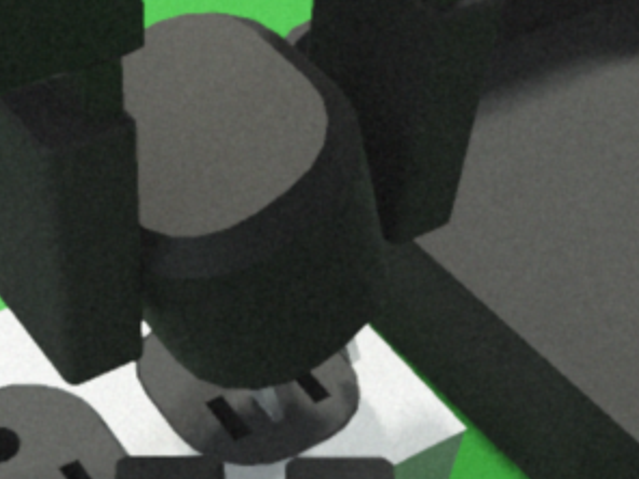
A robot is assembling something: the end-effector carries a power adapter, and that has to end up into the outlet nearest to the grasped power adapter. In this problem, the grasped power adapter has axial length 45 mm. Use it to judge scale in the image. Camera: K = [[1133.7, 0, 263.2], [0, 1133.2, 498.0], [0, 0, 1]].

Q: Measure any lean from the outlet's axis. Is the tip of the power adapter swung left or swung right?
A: It's swung right.
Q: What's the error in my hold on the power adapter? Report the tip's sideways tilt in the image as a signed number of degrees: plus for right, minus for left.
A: 15°
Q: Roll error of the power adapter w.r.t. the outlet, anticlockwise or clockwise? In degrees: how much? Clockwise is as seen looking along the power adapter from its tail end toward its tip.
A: 1° anticlockwise
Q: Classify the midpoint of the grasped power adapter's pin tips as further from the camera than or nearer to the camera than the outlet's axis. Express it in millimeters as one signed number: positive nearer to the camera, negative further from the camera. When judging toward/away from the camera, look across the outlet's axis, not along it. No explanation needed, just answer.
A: -2.3
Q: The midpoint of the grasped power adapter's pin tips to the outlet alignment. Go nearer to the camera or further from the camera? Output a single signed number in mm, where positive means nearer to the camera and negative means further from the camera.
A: +2.3
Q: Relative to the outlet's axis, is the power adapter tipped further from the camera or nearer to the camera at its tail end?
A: nearer
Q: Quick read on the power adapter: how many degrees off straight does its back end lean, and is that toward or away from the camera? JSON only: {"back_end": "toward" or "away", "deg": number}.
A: {"back_end": "toward", "deg": 14}
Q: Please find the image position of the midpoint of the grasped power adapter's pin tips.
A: [283, 352]
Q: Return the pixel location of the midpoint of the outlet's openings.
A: [247, 374]
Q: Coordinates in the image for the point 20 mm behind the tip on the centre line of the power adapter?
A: [249, 266]
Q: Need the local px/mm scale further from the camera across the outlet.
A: 5.5
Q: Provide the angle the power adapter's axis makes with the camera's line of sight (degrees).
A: 33
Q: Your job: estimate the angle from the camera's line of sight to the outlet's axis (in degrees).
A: 43
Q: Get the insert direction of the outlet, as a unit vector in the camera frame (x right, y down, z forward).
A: [-0.07, 0.59, 0.80]
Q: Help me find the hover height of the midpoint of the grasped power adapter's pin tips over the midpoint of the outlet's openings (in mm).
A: 2.6
